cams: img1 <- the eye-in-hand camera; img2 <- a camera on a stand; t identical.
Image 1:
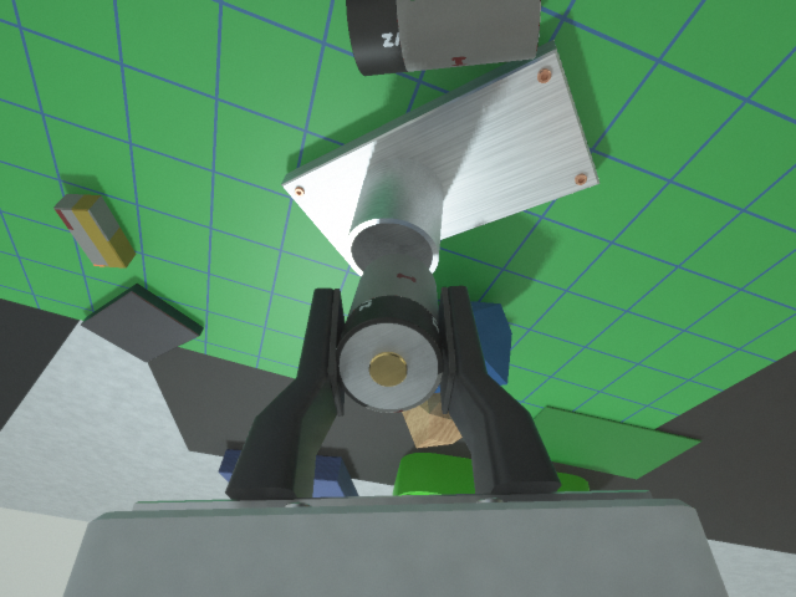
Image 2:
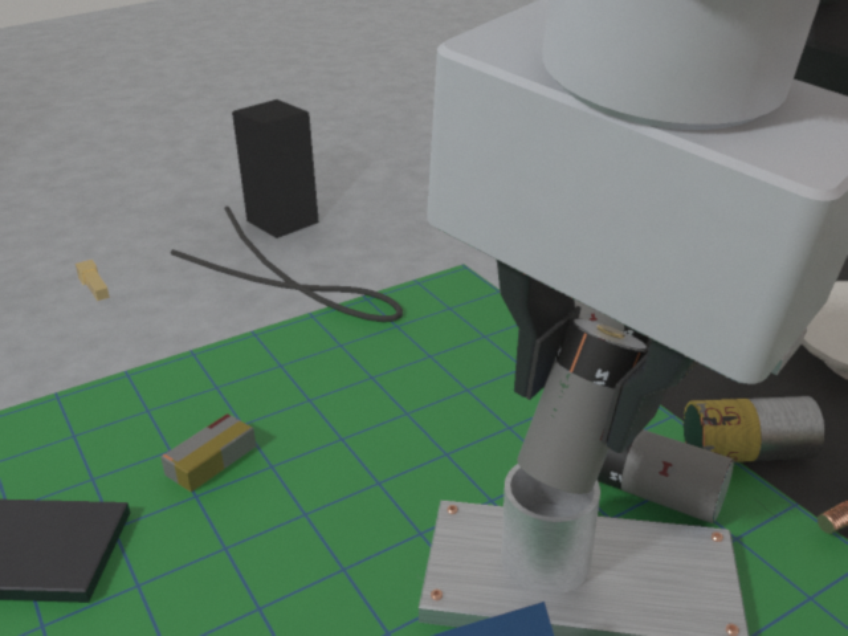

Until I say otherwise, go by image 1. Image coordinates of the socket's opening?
(391, 255)
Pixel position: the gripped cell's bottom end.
(397, 290)
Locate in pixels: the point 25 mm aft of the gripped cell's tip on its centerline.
(393, 322)
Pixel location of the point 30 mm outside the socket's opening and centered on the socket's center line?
(379, 323)
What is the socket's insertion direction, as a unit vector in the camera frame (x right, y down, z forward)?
[0.12, -0.74, 0.66]
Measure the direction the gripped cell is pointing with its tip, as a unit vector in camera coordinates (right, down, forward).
[0.04, -0.38, 0.92]
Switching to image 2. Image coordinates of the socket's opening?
(552, 487)
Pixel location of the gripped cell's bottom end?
(554, 474)
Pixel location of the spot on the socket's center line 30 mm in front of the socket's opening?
(557, 417)
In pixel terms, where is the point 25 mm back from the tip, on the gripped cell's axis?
(581, 405)
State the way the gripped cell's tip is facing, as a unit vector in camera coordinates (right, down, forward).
[-0.31, 0.92, 0.23]
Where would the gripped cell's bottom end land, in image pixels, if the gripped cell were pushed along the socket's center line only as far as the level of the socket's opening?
(552, 499)
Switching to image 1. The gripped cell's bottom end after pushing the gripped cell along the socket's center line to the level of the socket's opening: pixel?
(401, 266)
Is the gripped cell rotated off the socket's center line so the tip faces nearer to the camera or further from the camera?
further
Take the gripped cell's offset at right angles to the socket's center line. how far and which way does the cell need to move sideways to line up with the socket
3.9 mm left
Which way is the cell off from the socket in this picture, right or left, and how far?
Right, 3.9 mm
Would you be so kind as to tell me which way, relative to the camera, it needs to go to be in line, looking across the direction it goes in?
Toward the camera
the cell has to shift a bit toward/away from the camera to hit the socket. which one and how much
toward, 4.6 mm
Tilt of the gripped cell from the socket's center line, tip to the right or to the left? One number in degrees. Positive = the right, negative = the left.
0
